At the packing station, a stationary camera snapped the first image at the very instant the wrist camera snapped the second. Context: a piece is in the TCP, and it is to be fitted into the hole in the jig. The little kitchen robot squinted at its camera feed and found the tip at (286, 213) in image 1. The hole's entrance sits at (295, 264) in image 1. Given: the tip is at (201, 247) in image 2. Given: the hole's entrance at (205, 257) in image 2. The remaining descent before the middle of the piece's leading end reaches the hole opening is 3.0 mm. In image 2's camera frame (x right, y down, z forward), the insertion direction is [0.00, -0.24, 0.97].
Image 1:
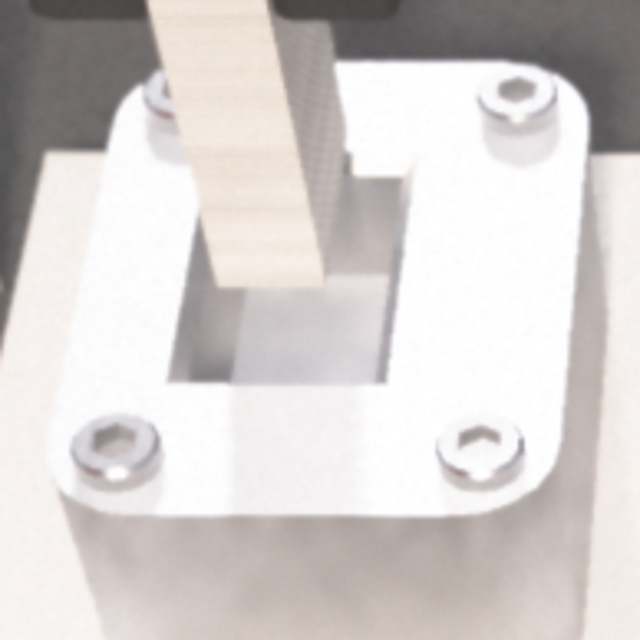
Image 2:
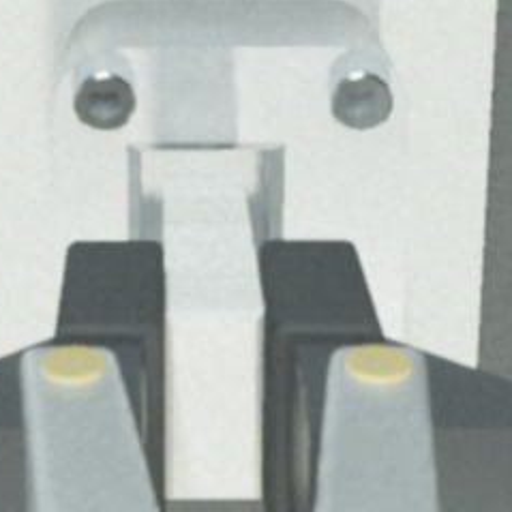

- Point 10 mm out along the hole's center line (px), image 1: (273, 165)
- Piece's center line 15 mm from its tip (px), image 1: (252, 59)
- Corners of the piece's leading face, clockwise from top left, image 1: (253, 141), (341, 142), (319, 286), (228, 286)
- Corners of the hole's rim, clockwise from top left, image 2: (139, 155), (272, 154), (268, 356), (140, 356)
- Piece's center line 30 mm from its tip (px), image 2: (212, 391)
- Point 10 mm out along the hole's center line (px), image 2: (208, 298)
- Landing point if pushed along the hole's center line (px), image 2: (201, 236)
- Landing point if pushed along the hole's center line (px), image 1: (292, 242)

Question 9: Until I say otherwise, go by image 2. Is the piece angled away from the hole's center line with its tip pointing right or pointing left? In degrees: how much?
0 degrees

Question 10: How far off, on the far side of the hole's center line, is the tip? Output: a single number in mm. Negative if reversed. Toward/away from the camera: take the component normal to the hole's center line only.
-2

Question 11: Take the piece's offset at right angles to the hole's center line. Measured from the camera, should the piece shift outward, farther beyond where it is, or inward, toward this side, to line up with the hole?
Outward
